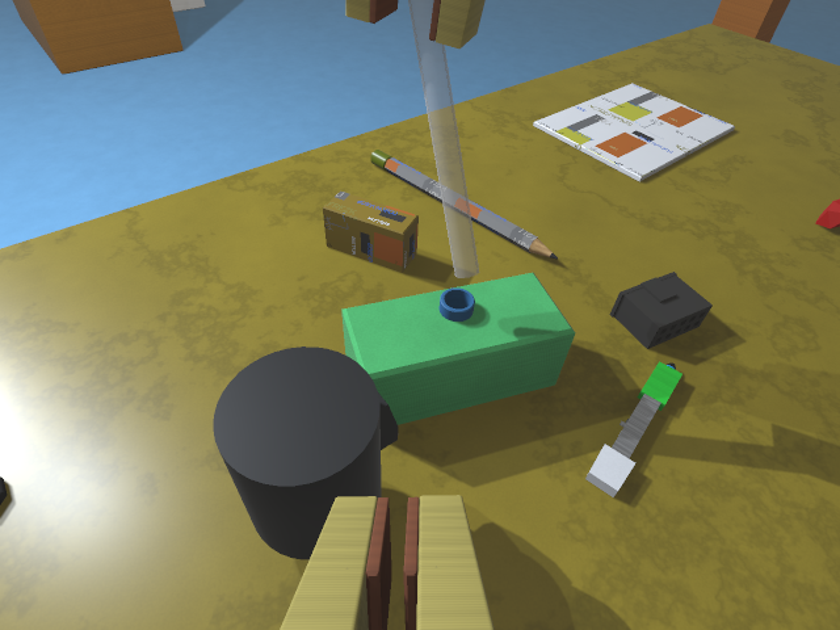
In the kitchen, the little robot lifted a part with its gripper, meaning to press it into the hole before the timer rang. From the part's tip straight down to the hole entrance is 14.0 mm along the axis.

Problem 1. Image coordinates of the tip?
(467,274)
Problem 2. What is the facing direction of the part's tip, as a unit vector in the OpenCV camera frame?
[0.18, 0.92, 0.33]
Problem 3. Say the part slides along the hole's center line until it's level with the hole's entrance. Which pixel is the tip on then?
(463,302)
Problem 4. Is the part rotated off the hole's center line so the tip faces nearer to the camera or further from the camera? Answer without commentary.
nearer
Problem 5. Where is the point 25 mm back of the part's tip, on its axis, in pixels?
(455,203)
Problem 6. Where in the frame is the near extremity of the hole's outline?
(456,308)
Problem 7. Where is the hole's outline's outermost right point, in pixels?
(471,301)
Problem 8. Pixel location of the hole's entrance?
(457,299)
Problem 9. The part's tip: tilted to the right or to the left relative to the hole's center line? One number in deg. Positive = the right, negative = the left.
17
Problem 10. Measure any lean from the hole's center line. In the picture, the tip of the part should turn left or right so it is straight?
left
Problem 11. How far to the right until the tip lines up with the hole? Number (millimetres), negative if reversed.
-2.2
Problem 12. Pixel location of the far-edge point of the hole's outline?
(459,289)
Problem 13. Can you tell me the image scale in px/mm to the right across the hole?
2.7
